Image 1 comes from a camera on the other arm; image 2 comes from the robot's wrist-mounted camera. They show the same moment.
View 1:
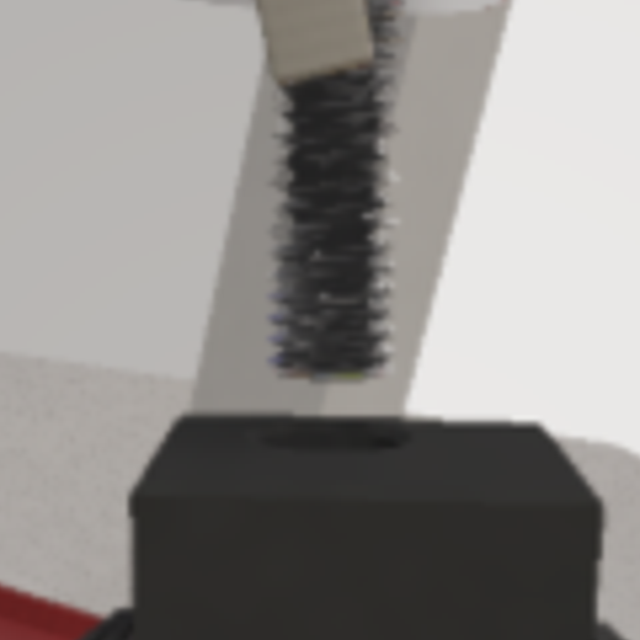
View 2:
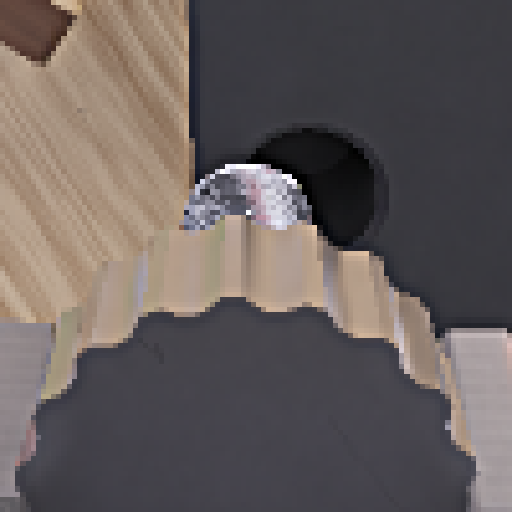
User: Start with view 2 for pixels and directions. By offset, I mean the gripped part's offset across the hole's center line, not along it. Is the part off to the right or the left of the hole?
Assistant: It's off to the left.
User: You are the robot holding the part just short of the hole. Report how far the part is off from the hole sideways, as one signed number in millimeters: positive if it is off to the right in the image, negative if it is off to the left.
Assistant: -8 mm
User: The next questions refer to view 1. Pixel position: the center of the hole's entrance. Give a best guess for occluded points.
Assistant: (329, 434)
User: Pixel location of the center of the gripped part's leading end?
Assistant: (329, 372)
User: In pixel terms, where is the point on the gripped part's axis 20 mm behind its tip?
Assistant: (333, 202)
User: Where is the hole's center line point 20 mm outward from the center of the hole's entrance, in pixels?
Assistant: (333, 263)
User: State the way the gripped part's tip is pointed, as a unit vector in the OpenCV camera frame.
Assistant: [-0.03, 0.94, 0.34]
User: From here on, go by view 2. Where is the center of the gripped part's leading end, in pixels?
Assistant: (247, 220)
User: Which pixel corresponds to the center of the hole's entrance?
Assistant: (308, 198)
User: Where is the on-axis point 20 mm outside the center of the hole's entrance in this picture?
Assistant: (314, 268)
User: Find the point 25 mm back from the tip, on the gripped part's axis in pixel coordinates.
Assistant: (246, 317)
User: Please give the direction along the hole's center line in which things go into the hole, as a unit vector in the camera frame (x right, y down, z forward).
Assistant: [0.07, -0.29, 0.95]
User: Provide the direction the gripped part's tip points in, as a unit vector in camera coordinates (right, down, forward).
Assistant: [0.07, -0.29, 0.95]
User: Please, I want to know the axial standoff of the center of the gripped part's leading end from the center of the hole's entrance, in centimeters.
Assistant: 0.6
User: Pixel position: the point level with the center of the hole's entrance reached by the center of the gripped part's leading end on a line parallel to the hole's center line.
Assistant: (247, 199)
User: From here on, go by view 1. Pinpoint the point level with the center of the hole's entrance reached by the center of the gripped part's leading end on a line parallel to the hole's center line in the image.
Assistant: (328, 423)
